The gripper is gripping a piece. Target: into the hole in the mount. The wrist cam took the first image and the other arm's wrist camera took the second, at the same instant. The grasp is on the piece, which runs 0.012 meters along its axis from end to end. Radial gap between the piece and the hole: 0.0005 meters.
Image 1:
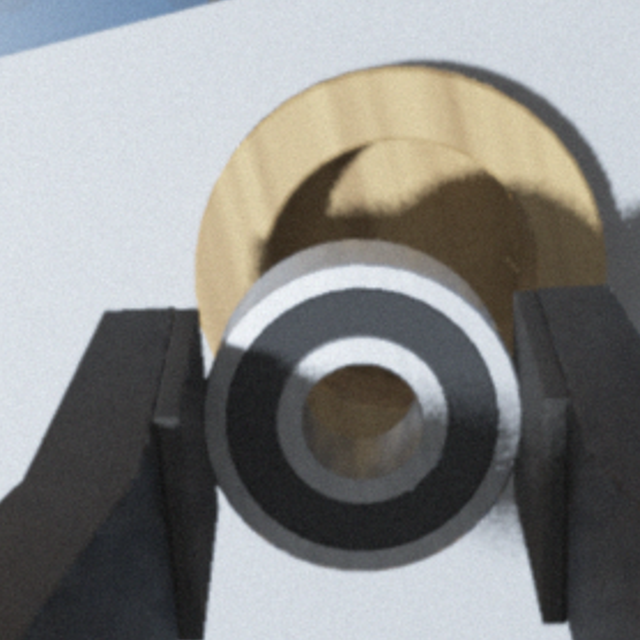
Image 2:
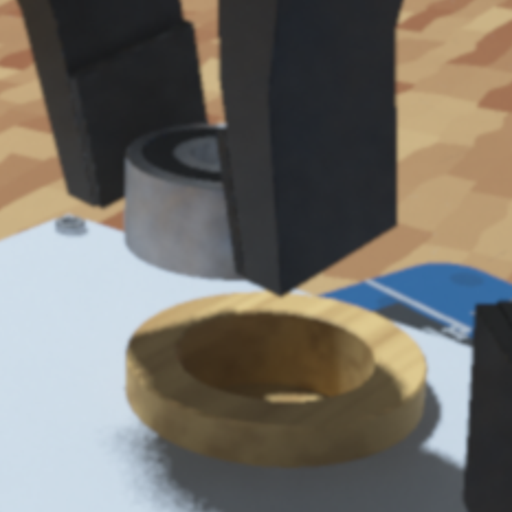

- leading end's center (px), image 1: (360, 385)
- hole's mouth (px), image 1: (400, 277)
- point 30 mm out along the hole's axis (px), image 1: (414, 345)
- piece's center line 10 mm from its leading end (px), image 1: (361, 414)
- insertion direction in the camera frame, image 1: [0.00, -0.21, 0.98]
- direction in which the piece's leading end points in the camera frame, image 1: [-0.01, -0.20, 0.98]
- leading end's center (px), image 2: (223, 241)
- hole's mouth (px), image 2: (275, 352)
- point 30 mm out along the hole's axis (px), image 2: (288, 149)
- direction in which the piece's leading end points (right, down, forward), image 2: [-0.02, 0.90, 0.44]
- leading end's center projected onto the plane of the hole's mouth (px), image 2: (218, 353)
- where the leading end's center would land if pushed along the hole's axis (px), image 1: (358, 342)
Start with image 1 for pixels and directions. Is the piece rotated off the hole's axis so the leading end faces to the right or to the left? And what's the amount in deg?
0°
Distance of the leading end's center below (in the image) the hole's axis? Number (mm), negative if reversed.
+6.8
